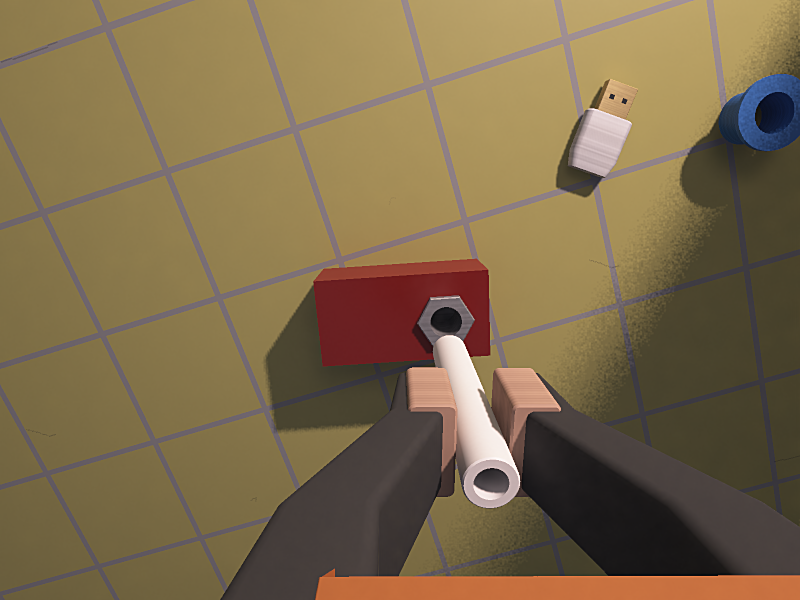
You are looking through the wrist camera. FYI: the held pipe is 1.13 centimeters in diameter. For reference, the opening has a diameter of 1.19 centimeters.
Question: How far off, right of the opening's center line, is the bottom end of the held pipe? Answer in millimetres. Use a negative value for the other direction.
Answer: -2.2
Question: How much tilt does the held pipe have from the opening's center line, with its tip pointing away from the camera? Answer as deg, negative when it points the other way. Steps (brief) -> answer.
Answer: If it were straight, the held pipe would be seen about 21° from end-on
It's seen about 21° from end-on
Its back end leans 21 - 21 = 0°
=> 0
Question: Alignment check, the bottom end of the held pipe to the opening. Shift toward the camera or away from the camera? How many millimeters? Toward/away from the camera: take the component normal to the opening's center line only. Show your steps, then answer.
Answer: Tip at (449, 350), opening at (446, 322)
Gap along the axis ≈ 18.2 mm
Pushed straight in, it lands at (443, 334)
Its miss has a component of 10.9 px away from the camera
Scale that way ≈ 2.52 px/mm
Offset = 10.9 / 2.52 = 4.3 mm
=> Toward, 4.3 mm
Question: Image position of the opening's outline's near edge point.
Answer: (441, 307)
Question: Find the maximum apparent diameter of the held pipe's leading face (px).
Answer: 33 px
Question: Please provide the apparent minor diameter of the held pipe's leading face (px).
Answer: 31 px
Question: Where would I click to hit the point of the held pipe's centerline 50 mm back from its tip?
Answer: (471, 422)
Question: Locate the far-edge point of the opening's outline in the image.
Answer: (450, 336)
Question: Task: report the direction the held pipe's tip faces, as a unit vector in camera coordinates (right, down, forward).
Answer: [-0.01, -0.24, 0.97]
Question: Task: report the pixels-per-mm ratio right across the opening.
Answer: 2.7
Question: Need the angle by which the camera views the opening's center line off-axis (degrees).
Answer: 18°
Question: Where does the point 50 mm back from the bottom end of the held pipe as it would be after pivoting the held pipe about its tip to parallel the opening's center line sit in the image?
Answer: (471, 422)
